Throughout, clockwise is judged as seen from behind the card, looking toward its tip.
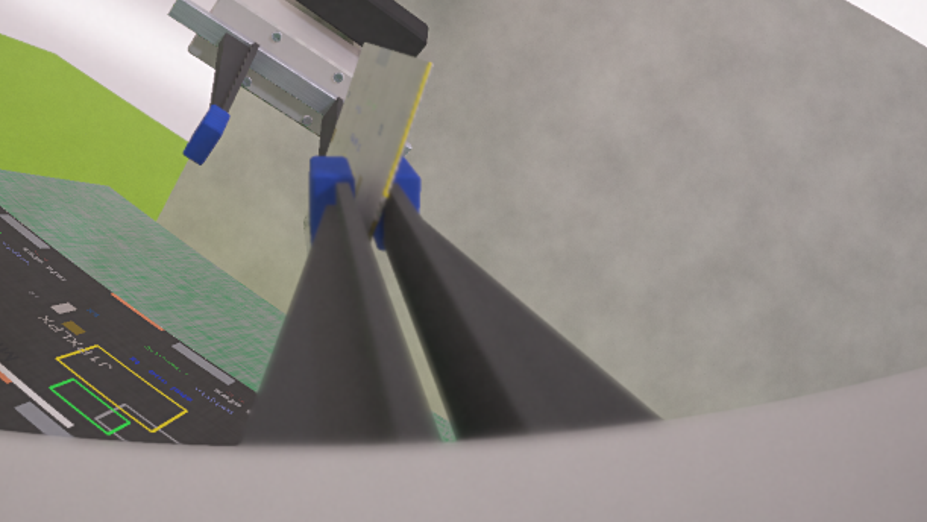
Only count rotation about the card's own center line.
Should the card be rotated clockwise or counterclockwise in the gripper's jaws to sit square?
counterclockwise
